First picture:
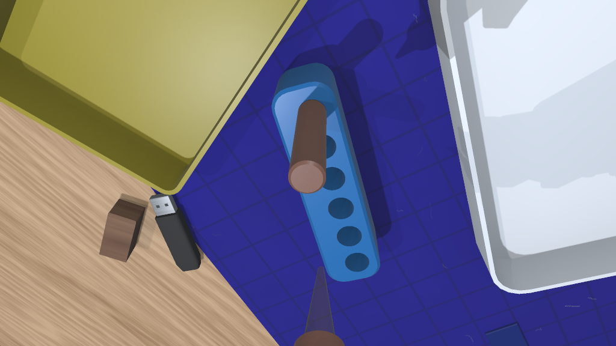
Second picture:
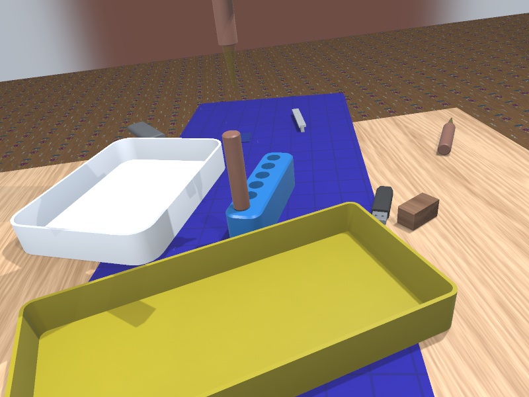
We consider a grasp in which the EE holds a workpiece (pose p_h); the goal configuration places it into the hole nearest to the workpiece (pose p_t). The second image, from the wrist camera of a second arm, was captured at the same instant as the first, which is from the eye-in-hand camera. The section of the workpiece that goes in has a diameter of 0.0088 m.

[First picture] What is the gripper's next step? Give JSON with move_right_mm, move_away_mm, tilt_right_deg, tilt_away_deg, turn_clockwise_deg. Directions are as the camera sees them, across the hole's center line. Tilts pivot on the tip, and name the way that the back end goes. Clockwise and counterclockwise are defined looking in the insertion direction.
{"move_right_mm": -0.4, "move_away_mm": -0.3, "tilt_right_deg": 0, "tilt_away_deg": 0, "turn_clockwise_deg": 0}
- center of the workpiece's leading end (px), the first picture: (321,268)
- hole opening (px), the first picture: (322,147)
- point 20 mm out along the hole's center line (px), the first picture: (322,166)
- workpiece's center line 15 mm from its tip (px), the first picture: (320,302)
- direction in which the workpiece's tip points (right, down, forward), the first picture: [0.04, -0.48, 0.88]
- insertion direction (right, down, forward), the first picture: [0.04, -0.48, 0.88]
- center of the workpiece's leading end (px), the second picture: (234,89)
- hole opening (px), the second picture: (249,195)
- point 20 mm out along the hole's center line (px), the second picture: (246,173)
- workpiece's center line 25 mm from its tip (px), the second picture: (229,53)
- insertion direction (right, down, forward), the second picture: [0.10, 0.86, 0.51]
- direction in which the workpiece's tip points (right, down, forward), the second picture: [0.10, 0.86, 0.51]
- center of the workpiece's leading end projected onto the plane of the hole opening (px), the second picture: (249,195)
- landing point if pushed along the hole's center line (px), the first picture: (323,147)
